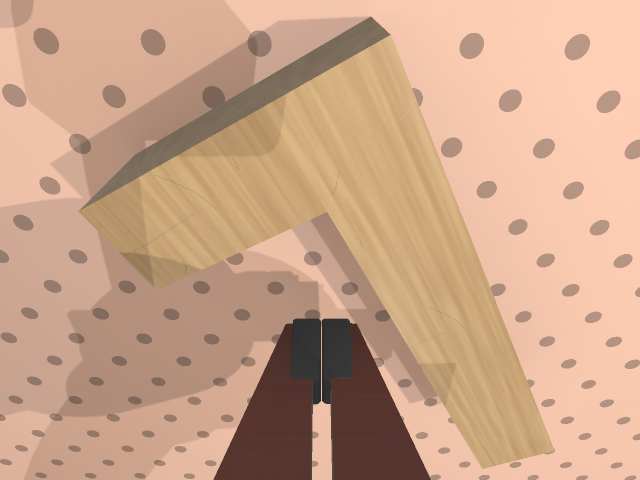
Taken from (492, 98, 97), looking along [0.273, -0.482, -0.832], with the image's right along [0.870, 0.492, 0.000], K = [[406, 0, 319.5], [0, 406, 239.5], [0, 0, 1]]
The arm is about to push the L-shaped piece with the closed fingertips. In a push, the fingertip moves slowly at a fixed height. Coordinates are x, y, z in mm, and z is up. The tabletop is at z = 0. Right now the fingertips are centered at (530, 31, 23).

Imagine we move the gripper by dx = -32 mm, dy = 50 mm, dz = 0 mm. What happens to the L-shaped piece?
It slides, and turns clockwise by about 20° (seen from above).

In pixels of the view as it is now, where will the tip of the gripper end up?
(302, 88)

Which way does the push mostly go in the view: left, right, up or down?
up

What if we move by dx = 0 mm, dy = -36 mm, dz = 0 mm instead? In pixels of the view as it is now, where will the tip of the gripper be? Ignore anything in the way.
(262, 404)

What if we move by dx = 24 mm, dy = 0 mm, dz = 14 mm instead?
(408, 408)

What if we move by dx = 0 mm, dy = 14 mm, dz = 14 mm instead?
(355, 336)

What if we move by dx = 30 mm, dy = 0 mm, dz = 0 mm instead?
(415, 368)
